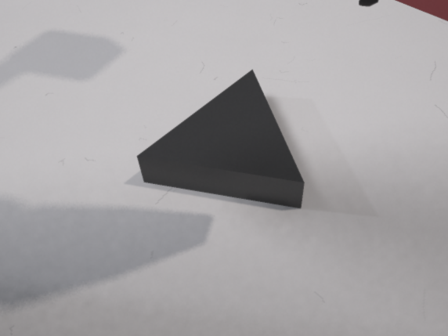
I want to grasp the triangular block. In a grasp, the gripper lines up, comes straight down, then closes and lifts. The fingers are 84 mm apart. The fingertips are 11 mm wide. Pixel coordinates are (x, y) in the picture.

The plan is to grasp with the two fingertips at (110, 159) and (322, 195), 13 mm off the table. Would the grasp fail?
No
